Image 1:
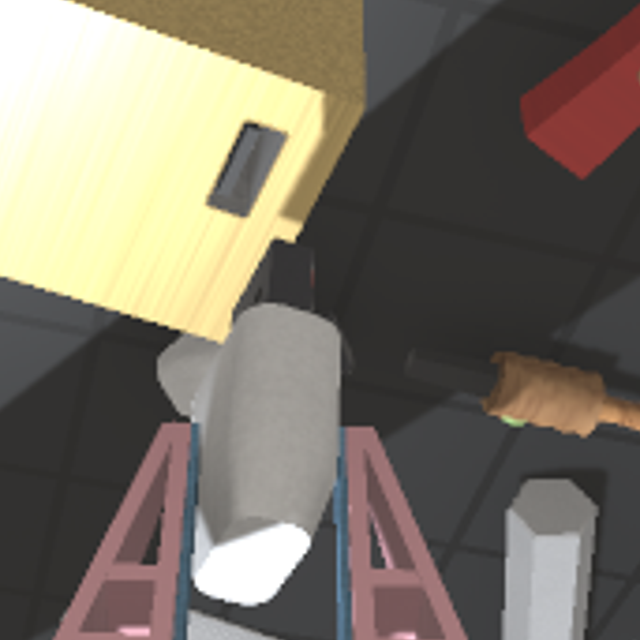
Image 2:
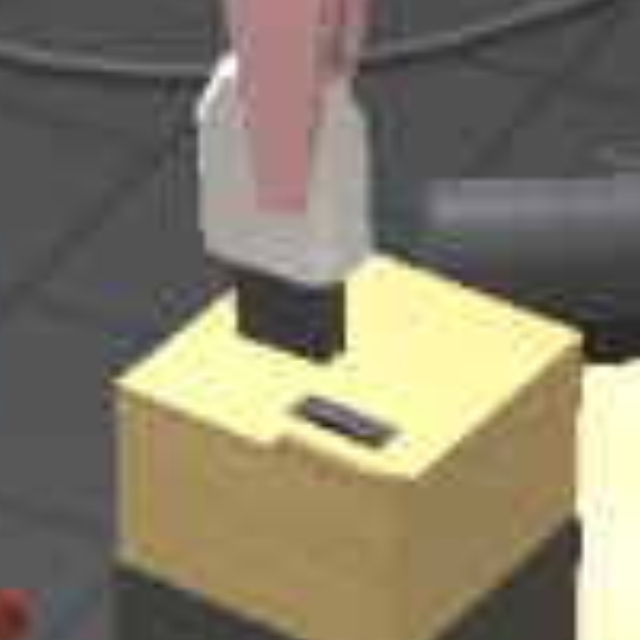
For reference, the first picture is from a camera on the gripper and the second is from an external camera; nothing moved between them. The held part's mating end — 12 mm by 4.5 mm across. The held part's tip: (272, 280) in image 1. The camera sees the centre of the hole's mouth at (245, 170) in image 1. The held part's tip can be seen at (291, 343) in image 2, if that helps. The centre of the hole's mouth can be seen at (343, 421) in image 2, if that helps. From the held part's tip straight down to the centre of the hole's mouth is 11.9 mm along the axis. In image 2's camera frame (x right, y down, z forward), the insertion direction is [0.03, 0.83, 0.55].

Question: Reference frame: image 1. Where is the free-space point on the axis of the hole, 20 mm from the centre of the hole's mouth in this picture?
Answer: (235, 295)
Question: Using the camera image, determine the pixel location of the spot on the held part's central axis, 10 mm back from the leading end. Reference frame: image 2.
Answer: (287, 265)
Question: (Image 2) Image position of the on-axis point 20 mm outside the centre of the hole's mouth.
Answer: (344, 271)
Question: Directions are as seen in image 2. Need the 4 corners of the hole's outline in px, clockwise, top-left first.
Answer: (285, 413), (310, 393), (401, 430), (376, 450)
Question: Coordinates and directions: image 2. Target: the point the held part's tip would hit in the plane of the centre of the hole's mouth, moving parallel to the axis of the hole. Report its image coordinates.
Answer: (291, 431)
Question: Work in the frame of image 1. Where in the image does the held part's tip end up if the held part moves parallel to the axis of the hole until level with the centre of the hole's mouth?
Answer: (275, 208)
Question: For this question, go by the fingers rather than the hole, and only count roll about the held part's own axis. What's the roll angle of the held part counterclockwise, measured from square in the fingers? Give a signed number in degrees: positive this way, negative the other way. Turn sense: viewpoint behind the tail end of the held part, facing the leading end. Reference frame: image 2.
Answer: -21
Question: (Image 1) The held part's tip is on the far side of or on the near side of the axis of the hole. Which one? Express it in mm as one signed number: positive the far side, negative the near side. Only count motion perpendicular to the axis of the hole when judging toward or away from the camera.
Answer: 4.9
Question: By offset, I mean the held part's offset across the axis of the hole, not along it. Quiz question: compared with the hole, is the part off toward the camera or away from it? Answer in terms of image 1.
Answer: Away from it
